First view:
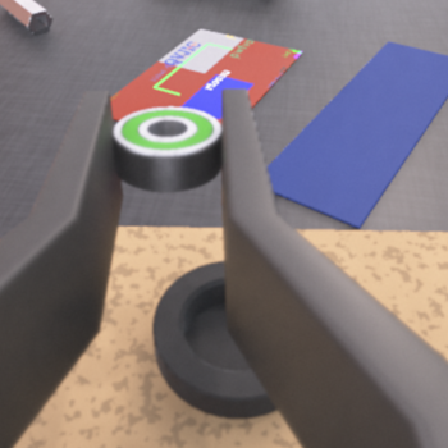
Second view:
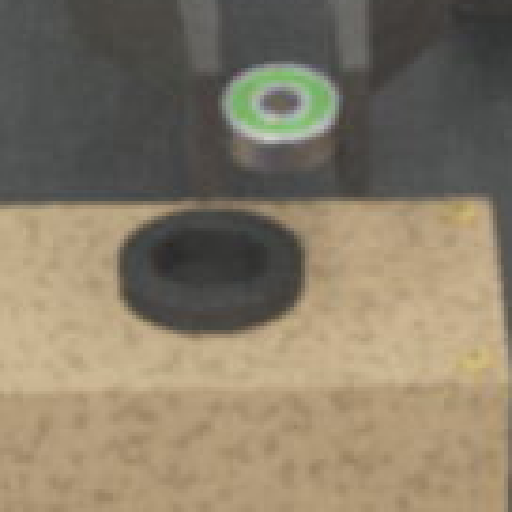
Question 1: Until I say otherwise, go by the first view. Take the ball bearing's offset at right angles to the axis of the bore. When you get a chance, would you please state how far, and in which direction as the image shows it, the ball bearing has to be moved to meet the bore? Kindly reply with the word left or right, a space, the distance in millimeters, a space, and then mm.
right 11 mm

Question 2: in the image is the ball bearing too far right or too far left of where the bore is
too far left

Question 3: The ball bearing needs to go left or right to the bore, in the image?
Right

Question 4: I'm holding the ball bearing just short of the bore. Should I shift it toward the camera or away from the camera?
I should shift it toward the camera.

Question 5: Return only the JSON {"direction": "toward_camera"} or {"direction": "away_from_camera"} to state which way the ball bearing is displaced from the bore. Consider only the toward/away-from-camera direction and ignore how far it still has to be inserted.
{"direction": "away_from_camera"}

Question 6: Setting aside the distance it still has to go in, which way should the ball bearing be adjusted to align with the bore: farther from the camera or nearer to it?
Nearer

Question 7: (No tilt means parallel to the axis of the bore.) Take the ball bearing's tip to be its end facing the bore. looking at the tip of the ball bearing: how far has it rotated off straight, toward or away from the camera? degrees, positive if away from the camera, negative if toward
-9°

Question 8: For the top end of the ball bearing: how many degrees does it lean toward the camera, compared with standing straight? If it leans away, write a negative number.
-9°

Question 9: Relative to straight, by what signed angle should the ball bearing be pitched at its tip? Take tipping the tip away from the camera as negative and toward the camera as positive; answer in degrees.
-9°
